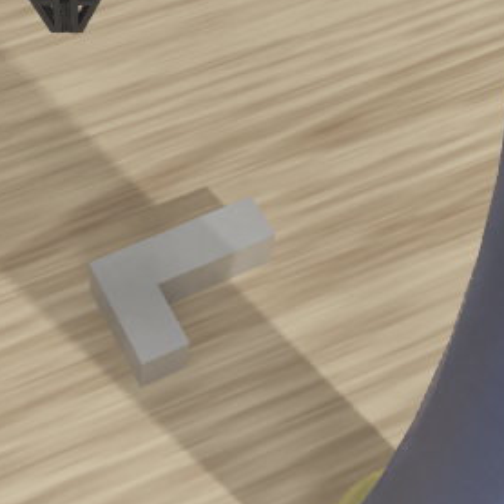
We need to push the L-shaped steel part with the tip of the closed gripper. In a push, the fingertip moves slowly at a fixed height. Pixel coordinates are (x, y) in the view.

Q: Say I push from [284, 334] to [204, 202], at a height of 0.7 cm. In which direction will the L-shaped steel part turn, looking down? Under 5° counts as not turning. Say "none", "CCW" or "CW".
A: CCW
